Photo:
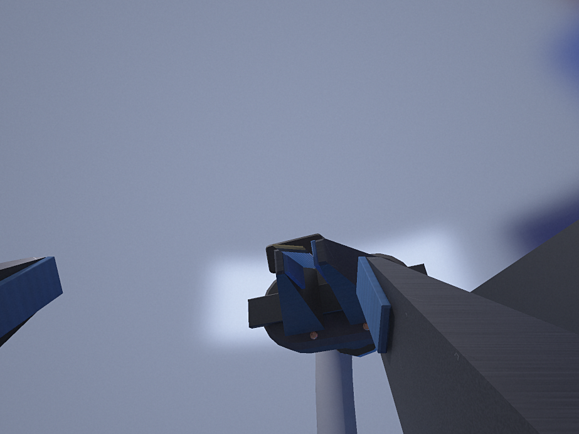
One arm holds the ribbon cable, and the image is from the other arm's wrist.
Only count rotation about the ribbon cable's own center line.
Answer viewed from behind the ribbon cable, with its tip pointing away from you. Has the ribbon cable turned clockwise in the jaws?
No
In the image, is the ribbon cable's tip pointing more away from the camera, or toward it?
Toward
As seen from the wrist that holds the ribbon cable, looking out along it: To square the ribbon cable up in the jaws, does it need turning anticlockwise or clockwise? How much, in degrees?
Clockwise, 17°
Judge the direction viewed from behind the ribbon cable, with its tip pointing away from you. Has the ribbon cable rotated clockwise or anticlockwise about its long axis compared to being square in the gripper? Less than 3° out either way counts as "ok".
Anticlockwise
